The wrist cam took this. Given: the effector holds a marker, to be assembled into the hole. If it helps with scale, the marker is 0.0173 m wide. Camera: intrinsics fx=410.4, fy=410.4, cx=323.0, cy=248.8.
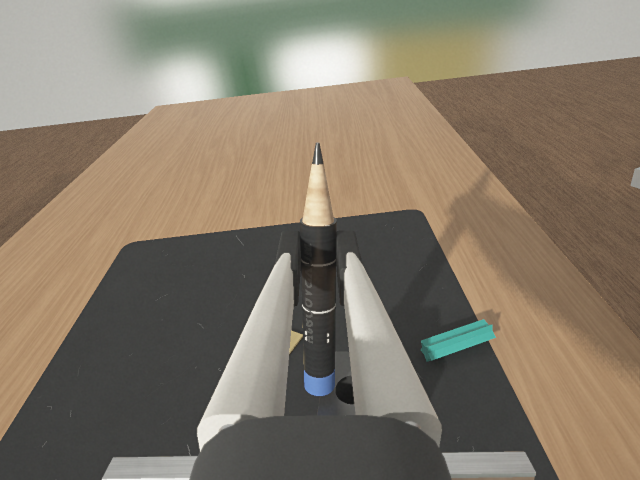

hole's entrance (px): (352, 389)
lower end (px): (319, 386)
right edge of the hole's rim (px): (368, 386)
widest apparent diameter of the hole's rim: 34 px
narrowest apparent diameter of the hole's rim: 29 px
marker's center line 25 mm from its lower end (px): (319, 350)
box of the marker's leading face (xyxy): [306, 376, 333, 396]
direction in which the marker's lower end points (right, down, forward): [0.00, 0.91, 0.41]
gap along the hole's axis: 4.2 mm
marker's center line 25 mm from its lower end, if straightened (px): (314, 356)
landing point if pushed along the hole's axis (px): (320, 390)
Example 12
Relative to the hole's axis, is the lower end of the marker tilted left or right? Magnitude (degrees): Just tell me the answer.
7° left
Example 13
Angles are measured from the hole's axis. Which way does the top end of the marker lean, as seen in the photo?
Right
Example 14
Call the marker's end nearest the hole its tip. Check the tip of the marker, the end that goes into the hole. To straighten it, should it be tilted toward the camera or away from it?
Away from it
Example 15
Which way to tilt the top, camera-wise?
Toward the camera.
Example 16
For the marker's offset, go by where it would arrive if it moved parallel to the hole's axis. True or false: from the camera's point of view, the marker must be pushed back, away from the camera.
False
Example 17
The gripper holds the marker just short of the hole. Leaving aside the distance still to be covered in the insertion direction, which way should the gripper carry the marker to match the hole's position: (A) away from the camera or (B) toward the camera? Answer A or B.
B
